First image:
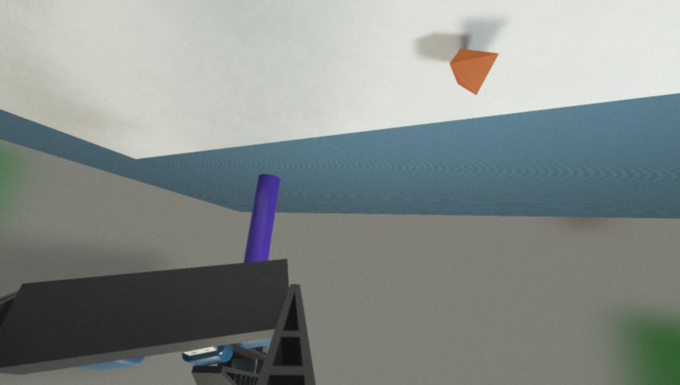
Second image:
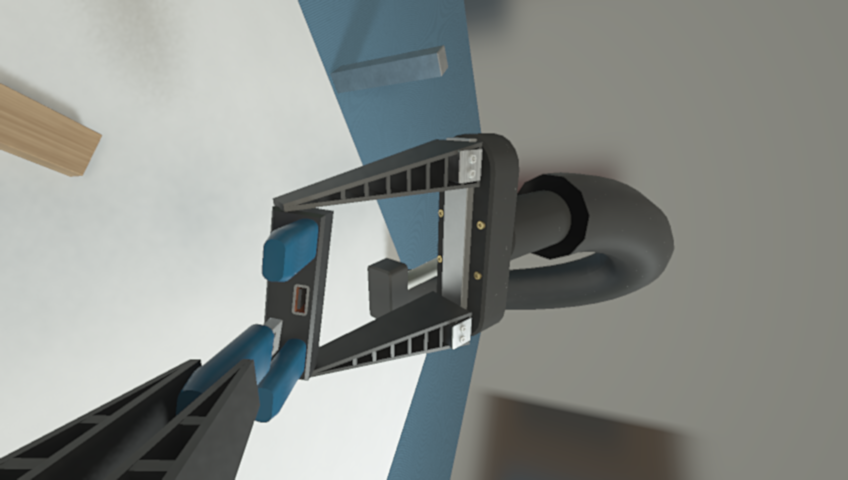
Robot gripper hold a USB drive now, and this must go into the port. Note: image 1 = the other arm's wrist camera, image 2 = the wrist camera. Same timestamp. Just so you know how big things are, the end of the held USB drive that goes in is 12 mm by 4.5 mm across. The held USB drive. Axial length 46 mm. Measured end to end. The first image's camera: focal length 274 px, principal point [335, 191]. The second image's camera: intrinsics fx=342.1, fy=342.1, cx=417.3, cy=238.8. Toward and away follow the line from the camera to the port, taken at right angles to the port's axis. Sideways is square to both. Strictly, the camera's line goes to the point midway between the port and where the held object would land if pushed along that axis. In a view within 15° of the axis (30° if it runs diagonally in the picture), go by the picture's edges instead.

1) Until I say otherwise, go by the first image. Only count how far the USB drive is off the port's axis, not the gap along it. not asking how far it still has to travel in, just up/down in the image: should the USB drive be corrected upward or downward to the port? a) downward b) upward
a

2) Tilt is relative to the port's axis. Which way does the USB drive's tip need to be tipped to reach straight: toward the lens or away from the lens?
Away from the lens, by 2°.

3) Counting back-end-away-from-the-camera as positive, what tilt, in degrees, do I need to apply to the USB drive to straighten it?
-2 degrees

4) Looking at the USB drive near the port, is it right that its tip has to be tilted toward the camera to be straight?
No

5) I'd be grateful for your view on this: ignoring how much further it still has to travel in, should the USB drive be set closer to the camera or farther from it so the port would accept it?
farther
